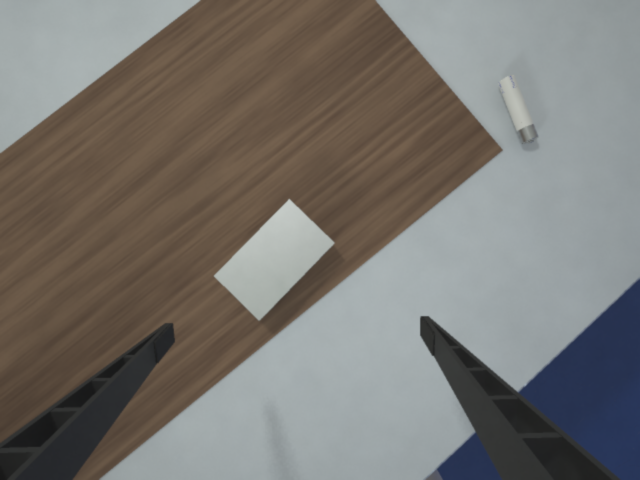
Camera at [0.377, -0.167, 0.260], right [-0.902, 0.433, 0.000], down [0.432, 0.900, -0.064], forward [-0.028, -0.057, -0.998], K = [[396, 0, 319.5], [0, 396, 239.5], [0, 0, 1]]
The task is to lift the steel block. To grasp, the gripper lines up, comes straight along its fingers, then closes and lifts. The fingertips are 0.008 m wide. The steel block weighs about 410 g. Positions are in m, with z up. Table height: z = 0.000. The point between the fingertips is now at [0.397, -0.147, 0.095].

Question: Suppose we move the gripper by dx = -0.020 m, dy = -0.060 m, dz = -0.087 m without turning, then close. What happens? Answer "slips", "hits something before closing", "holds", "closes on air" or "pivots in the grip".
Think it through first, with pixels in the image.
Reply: Open fingertips: [213, 210] and [371, 205]
Their height above the table: 0.008 m
Way in: clear.
The fingers overlap it by 0.014 m from their tips.
They meet a corner or a slope.
That's too steep for friction to hold.
Answer: slips

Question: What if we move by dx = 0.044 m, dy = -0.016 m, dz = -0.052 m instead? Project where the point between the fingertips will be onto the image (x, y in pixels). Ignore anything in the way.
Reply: [215, 321]

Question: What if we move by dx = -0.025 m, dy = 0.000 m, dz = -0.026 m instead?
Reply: [347, 297]

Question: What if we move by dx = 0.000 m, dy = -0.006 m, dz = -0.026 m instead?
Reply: [294, 308]

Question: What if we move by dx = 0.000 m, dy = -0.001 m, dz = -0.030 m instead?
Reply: [299, 316]

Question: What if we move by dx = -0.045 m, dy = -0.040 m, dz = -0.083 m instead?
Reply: [342, 218]

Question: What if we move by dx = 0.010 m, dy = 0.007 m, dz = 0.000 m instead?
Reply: [283, 355]

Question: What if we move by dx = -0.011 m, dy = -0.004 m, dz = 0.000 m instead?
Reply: [318, 308]
